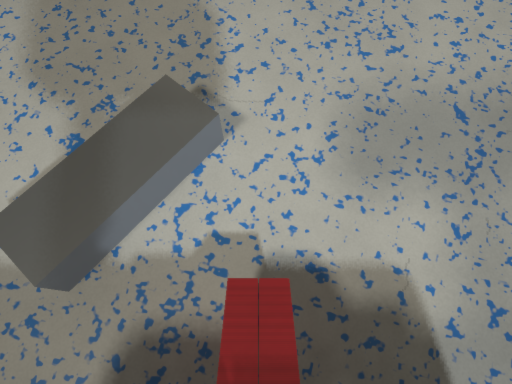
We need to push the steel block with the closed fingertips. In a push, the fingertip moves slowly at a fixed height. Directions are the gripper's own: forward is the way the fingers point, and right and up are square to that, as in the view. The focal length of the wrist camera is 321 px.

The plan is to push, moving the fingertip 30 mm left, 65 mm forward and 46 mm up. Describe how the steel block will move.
It slides, and turns counterclockwise by about 35° (seen from above).

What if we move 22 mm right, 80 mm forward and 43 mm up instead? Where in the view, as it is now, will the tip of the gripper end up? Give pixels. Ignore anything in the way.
(311, 79)

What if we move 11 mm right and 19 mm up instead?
(303, 253)

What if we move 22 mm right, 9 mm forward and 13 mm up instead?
(332, 245)

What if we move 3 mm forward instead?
(258, 293)
